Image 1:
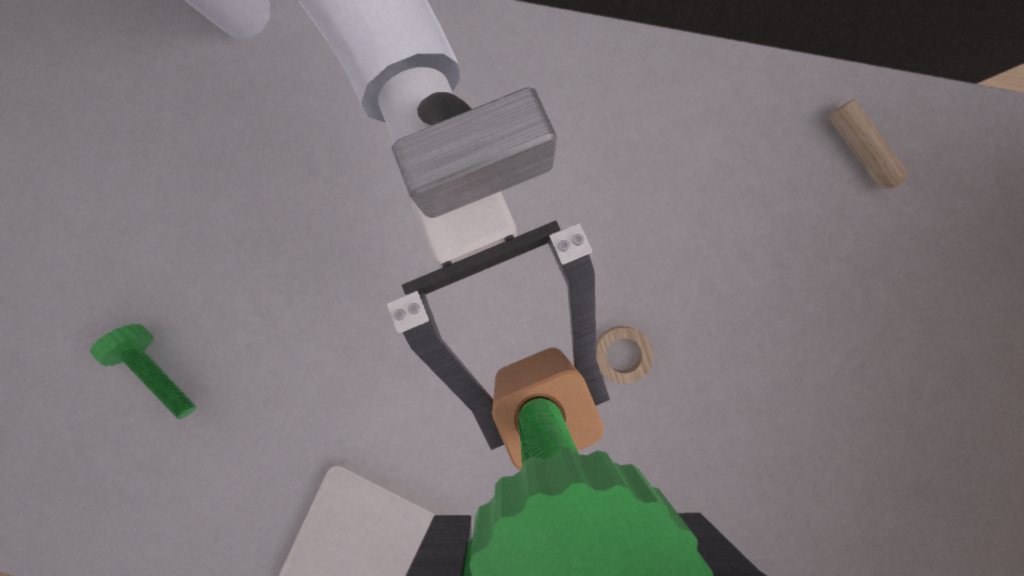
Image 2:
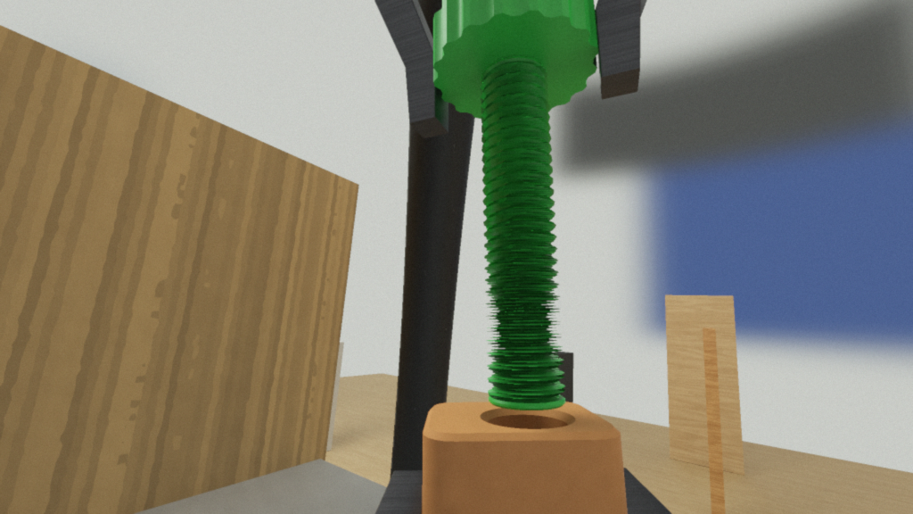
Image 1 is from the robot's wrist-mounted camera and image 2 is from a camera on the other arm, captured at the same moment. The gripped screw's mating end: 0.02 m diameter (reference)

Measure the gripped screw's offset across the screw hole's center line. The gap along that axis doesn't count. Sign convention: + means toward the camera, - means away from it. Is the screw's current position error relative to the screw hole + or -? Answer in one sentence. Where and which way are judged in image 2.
The error is +.
